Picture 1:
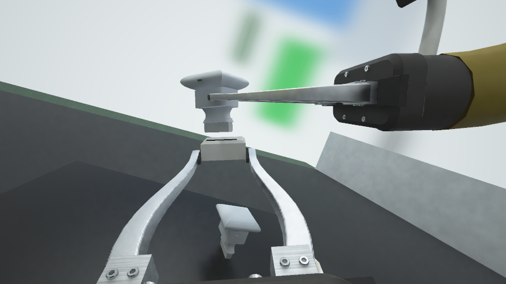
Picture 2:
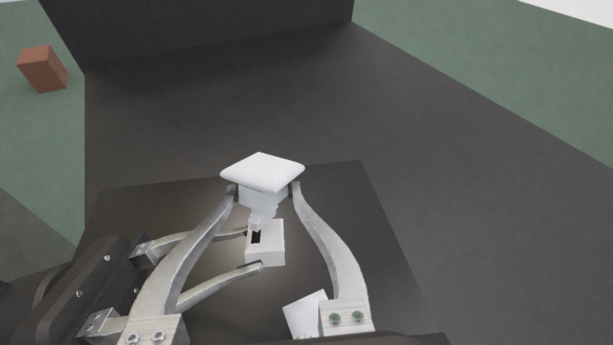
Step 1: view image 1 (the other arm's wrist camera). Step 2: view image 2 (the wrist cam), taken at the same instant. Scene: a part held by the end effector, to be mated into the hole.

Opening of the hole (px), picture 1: (221,139)
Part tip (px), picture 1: (218,132)
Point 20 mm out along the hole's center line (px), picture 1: (220,116)
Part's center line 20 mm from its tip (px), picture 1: (217,109)
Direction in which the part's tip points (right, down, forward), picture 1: [0.04, 1.00, 0.07]
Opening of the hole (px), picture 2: (256,231)
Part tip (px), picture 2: (263,222)
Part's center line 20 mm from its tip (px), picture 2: (264,199)
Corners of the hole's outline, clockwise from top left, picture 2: (253,221), (261,220), (259,243), (250,243)
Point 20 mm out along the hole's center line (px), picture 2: (254,209)
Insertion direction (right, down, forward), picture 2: [0.01, 0.90, 0.44]
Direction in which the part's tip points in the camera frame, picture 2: [-0.09, 0.90, 0.43]
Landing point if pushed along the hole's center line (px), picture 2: (264,228)
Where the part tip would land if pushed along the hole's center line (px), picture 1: (218,139)
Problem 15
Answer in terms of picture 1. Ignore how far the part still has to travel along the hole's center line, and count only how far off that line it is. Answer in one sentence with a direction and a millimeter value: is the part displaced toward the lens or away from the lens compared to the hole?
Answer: It is displaced 5.7 mm away from the lens.
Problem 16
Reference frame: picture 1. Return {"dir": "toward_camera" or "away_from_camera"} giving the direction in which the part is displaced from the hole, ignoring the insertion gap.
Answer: {"dir": "away_from_camera"}
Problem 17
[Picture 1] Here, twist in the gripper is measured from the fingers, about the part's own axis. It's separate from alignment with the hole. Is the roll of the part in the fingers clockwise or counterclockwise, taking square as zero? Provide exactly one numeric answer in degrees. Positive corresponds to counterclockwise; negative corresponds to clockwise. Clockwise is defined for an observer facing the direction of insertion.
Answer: -31.2
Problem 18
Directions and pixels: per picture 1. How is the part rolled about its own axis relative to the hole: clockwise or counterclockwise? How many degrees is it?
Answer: 31.2° clockwise
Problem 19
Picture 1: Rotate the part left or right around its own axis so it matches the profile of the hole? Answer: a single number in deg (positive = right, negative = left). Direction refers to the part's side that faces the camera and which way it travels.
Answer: 31.2
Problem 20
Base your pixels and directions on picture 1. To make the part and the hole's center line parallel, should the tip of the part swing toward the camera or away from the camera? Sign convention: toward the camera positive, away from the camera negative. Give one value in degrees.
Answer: -5.5
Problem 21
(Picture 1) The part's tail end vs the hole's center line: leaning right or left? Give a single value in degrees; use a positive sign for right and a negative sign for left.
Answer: 0.2
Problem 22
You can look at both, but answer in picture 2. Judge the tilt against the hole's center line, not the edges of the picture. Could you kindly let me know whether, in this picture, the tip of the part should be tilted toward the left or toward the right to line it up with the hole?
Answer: The tip should be tilted toward the right.
